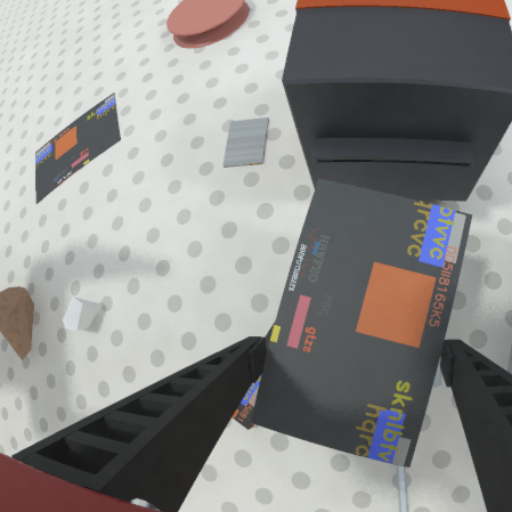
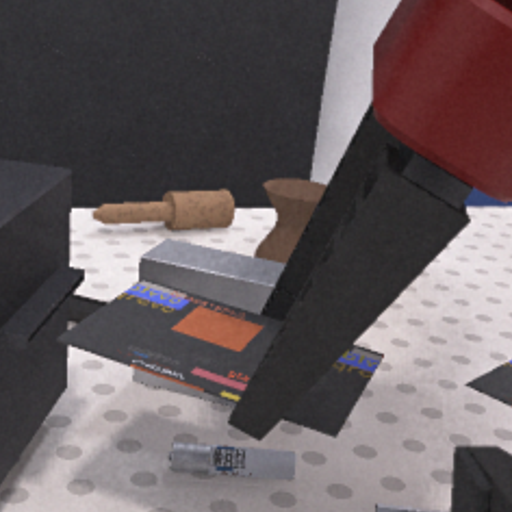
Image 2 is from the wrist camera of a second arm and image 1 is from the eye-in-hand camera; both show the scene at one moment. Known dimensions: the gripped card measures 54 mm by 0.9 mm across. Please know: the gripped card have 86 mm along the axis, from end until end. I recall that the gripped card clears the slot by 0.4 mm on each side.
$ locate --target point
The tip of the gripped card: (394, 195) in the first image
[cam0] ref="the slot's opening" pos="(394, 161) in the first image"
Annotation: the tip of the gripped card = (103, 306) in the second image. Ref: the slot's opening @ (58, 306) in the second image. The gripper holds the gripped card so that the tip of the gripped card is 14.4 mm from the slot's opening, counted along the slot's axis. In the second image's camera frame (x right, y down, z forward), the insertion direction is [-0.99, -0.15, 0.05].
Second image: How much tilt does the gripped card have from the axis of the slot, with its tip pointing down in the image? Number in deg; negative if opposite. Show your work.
Tip at (103, 306)
50 mm back along its center line: (248, 354)
If it were straight, that would be at (259, 330)
The difference has a component of 25.7 px down in the image
At about 3.26 px/mm, that's 25.7 / 3.26 = 7.9 mm
Its back end leans asin(7.9 / 50) = 9° that way, so its tip points up in the image
Answer: -9
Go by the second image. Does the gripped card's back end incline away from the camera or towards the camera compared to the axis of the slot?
Towards
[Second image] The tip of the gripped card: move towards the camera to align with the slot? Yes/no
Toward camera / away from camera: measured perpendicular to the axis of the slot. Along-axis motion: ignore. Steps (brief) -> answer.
The second image: tip at (103, 306), slot at (58, 306)
The first image: tip at (394, 195), slot at (394, 161)
Let g be the gap along the axis, d the offset away from the second image's camera, and s the offset downward in the second image
s ≈ -1.8 mm
In the second image it looks 13.6 mm out along the axis: 0.96 g + 0.28 d = 13.6
In the first image it looks 0.1 mm across the axis (right is positive): 0.88 d - 0.47 s = 0.1
Solving: g = 14.4 mm, d = -0.8 mm
Answer: No
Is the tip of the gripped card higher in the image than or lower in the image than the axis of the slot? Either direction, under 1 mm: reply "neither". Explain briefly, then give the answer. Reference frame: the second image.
Tip at (103, 306), slot at (58, 306)
Gap along the axis ≈ 14.4 mm
Pushed straight in, it lands at (58, 300)
Its miss has a component of 5.8 px up in the image
Scale that way ≈ 3.16 px/mm
Offset = 5.8 / 3.16 = 1.8 mm
Answer: Higher
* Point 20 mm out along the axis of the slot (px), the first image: (394, 212)
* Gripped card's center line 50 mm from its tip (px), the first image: (355, 340)
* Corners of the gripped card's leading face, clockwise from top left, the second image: (58, 336), (141, 279), (141, 281), (58, 339)
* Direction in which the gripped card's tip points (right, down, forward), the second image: [-0.92, -0.30, 0.25]
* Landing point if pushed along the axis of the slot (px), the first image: (394, 158)
